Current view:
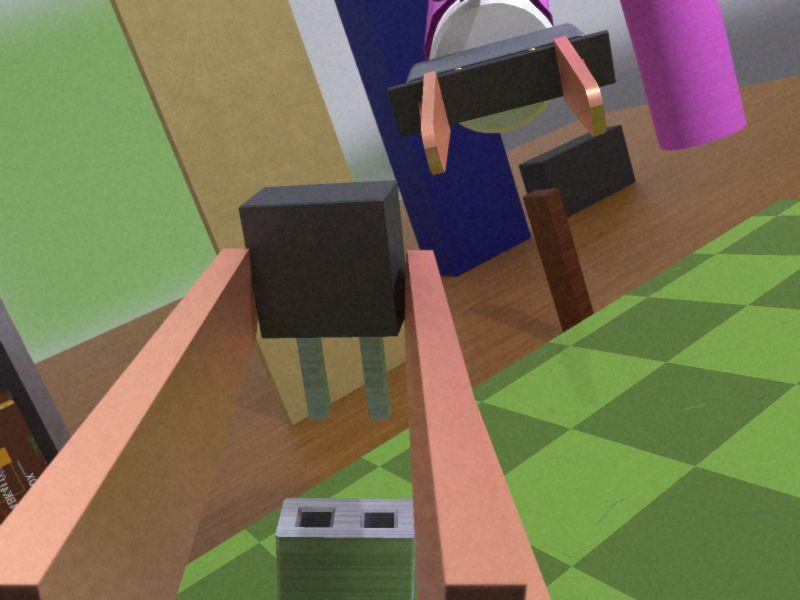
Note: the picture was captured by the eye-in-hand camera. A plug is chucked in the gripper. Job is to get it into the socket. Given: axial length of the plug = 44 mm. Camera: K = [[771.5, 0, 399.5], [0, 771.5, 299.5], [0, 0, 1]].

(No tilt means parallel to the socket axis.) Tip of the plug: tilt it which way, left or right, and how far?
7° to the left
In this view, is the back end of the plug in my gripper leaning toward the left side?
Yes
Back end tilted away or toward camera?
toward
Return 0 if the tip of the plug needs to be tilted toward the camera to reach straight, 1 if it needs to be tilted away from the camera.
0
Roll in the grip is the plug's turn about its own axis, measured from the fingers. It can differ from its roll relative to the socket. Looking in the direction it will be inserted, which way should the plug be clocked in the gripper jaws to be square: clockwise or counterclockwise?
Counterclockwise
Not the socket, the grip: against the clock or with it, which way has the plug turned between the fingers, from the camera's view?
with
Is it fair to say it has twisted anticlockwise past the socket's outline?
No
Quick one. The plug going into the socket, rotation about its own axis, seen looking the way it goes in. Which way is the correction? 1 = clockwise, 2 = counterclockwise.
2
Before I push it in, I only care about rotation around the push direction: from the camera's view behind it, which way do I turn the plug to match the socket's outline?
Counterclockwise
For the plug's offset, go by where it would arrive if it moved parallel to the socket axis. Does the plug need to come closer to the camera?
Yes.
